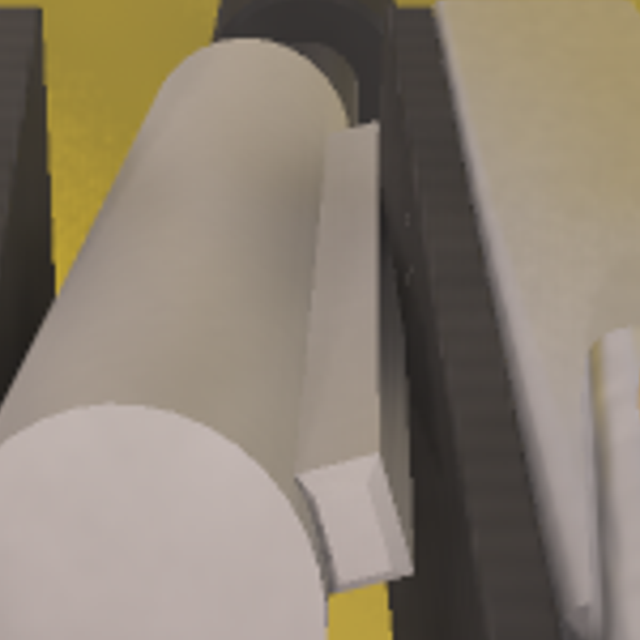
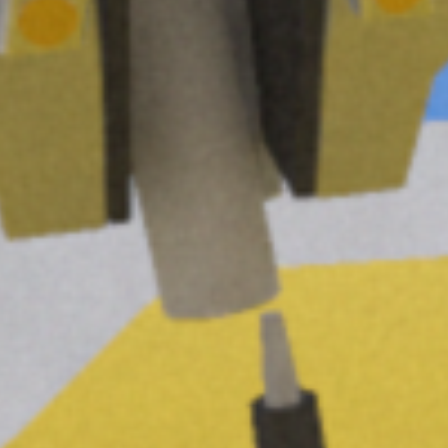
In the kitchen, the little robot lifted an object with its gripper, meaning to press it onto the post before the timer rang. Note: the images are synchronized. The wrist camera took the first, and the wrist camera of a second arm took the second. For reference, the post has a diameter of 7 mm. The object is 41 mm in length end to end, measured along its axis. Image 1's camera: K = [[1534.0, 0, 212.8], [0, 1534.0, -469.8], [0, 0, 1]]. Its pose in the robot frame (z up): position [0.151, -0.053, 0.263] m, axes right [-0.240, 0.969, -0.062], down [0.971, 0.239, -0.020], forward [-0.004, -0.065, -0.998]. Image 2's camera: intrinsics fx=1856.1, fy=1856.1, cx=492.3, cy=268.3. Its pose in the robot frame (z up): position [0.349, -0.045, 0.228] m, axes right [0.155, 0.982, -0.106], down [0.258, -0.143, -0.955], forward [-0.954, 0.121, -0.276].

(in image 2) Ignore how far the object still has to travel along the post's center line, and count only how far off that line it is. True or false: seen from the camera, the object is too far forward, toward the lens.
False

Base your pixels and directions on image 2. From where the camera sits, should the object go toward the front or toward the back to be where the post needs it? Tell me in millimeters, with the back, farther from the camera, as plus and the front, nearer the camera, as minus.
-3.9 mm
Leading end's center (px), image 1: [248, 141]
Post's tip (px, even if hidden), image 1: [307, 226]

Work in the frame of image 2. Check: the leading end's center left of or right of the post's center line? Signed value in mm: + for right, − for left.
-4.1

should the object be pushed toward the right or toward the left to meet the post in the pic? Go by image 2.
toward the right
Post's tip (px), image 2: [270, 314]
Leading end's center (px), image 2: [223, 303]
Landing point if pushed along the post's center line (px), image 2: [223, 309]
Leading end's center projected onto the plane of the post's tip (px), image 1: [249, 137]

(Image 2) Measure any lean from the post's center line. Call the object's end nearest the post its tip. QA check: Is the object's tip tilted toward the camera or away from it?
The tip is tilted 3° toward the camera.

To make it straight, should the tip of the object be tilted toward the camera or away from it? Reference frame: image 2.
The tip should be tilted 3° away from the camera.
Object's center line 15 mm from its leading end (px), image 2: [189, 145]
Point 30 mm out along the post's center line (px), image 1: [305, 599]
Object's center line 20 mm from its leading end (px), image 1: [208, 293]
